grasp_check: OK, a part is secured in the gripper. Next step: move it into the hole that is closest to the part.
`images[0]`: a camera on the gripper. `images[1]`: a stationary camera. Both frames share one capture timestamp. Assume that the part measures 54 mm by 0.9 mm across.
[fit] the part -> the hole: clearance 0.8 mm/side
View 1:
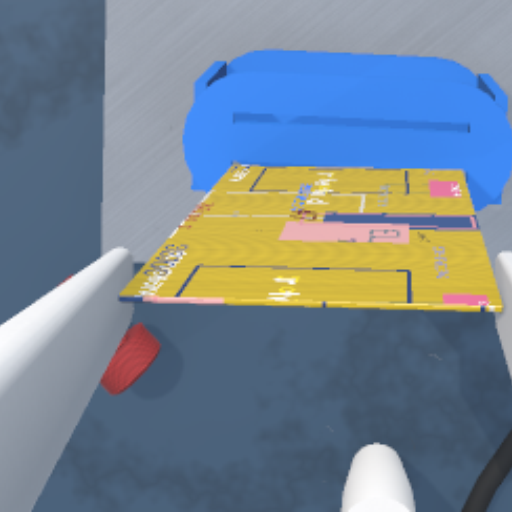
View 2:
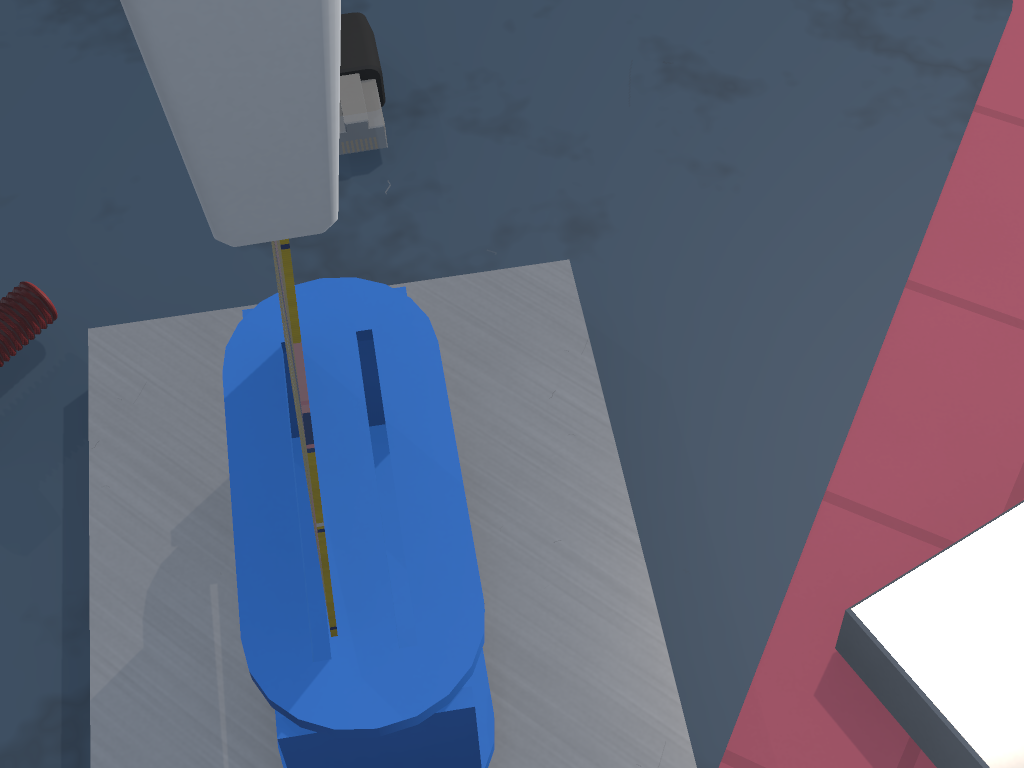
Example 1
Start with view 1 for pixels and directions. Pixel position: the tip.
(346, 169)
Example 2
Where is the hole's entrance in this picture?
(349, 171)
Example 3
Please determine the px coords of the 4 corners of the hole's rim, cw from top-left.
(232, 160), (467, 172), (466, 182), (231, 171)
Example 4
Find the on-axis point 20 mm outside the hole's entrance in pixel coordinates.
(348, 197)
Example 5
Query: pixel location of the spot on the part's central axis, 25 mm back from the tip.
(338, 195)
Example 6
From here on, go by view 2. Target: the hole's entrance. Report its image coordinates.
(304, 489)
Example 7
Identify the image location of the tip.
(309, 478)
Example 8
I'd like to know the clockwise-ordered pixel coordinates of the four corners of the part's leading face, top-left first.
(285, 348), (291, 347), (336, 628), (329, 629)
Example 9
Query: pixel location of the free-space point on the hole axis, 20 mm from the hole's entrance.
(284, 406)
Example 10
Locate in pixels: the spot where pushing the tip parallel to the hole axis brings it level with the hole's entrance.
(310, 484)
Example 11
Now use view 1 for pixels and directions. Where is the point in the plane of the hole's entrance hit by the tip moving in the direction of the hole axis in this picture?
(346, 167)
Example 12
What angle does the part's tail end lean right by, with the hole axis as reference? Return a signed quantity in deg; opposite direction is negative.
-3
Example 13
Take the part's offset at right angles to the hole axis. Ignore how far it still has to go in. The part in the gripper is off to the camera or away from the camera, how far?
To the camera, 1 mm.
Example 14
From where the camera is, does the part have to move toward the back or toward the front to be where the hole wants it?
back
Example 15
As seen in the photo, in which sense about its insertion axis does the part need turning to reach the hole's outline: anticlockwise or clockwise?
clockwise
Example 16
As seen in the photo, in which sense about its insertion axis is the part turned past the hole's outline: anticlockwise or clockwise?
anticlockwise
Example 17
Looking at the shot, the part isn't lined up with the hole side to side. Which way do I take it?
Right
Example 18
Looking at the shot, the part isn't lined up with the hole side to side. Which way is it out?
Left
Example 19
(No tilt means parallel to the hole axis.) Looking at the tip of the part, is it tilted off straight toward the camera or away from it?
Away
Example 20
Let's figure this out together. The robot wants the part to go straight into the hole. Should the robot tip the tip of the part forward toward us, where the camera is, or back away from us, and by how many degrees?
Forward toward us, 3 degrees.
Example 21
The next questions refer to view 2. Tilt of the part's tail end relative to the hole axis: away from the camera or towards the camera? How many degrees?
3° away
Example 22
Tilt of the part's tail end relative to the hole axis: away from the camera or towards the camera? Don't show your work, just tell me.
Away
